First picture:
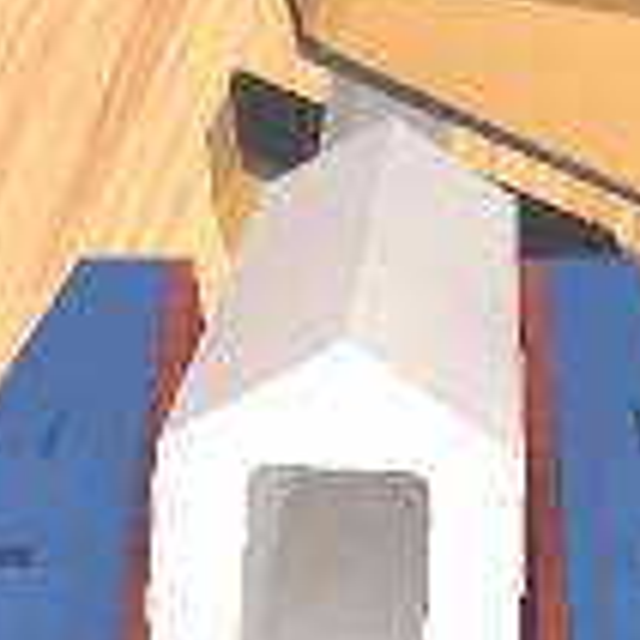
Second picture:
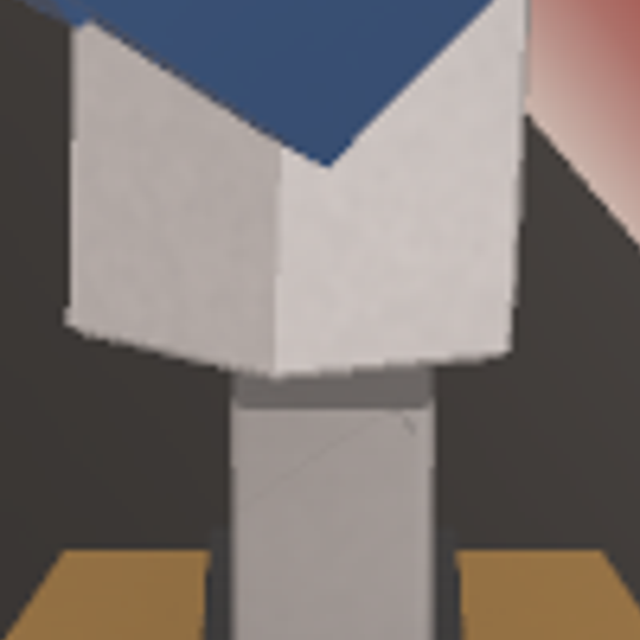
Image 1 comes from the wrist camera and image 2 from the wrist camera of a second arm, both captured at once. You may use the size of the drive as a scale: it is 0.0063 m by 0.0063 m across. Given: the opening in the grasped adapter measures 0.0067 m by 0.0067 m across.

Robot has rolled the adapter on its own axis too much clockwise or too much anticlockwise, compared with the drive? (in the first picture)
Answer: anticlockwise

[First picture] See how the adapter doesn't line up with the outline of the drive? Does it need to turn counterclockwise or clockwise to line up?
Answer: clockwise

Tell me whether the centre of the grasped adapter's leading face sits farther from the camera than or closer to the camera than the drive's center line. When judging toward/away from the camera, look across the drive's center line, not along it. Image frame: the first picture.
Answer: Farther

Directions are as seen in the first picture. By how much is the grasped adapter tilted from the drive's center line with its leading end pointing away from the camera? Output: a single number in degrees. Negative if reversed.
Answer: 3

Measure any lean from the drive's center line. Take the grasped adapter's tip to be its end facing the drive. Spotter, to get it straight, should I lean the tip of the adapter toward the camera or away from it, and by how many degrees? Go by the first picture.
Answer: Toward the camera, 3°
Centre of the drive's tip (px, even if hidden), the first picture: (376, 216)
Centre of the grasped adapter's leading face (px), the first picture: (387, 264)
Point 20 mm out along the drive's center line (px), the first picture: (359, 403)
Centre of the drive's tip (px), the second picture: (332, 373)
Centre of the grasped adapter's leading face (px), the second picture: (299, 313)
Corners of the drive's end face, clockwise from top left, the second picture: (236, 340), (428, 340), (434, 408), (230, 408)
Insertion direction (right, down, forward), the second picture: [0.00, 0.96, 0.28]
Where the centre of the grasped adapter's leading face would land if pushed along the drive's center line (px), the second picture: (299, 387)
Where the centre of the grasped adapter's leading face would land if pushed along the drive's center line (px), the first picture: (388, 244)

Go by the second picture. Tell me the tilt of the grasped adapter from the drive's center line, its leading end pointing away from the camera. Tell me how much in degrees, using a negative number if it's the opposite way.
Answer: -3

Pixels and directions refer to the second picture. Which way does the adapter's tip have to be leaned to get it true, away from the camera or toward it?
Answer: Away
